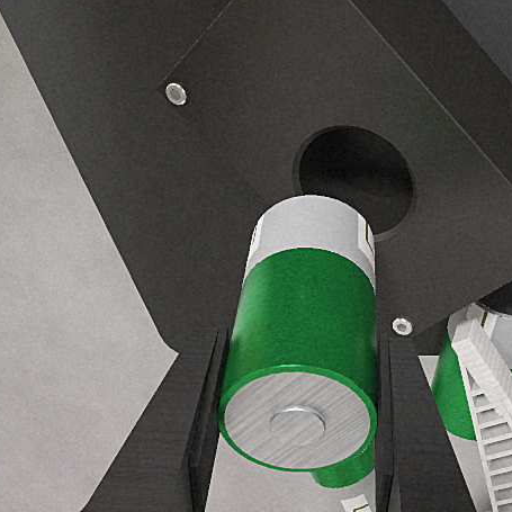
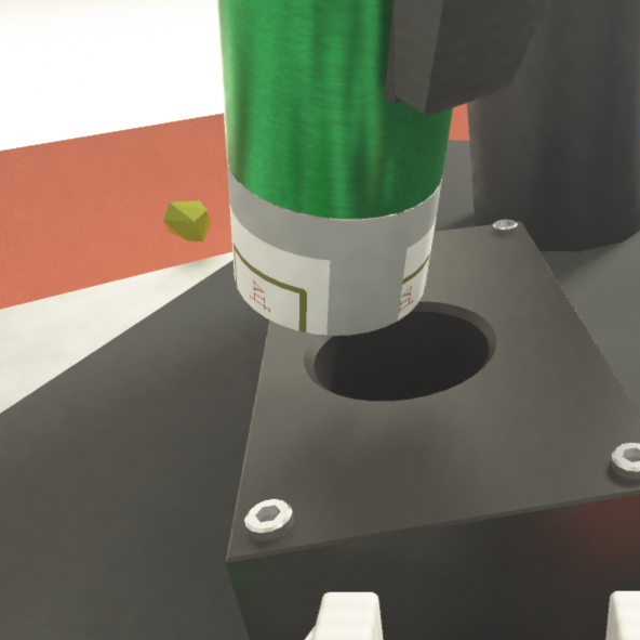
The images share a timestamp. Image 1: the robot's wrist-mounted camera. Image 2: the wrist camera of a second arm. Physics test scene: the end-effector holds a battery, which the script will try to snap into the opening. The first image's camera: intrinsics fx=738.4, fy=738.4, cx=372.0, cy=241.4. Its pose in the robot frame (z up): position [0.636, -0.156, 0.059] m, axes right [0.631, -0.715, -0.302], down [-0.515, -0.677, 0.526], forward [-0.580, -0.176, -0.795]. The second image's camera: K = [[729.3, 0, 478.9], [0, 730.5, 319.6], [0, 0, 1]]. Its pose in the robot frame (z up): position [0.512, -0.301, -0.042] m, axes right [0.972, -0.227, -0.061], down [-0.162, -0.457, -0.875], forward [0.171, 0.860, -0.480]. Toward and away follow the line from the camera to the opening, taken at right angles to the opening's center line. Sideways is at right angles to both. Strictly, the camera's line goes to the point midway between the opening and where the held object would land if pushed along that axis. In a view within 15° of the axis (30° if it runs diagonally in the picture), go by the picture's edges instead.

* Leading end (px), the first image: [313, 245]
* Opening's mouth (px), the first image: [353, 186]
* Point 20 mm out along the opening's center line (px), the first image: [328, 222]
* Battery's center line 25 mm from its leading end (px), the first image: [308, 306]
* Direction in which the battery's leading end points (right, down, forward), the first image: [-0.01, -0.59, 0.81]
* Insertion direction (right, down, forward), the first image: [0.30, -0.53, 0.80]
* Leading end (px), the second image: [332, 272]
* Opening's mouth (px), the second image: [401, 345]
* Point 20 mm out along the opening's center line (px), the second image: [388, 250]
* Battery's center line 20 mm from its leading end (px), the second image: [337, 174]
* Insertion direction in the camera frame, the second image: [0.06, 0.87, 0.48]
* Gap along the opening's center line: 18.4 mm
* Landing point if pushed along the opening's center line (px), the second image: [347, 361]
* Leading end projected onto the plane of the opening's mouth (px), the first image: [336, 212]

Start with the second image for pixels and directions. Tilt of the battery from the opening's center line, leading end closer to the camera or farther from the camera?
Farther

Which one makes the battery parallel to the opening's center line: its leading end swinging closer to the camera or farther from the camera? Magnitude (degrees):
15 degrees closer

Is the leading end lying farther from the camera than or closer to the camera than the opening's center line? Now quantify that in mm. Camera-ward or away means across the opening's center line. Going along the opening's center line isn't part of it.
2.6 mm closer

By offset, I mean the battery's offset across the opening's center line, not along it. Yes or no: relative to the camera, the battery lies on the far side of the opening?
No

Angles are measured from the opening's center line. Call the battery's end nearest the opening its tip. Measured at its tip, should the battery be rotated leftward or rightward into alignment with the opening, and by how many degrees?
Rightward, 10°

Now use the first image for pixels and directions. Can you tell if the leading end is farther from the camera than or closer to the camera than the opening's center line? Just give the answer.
Farther

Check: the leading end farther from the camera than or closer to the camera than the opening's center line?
Farther
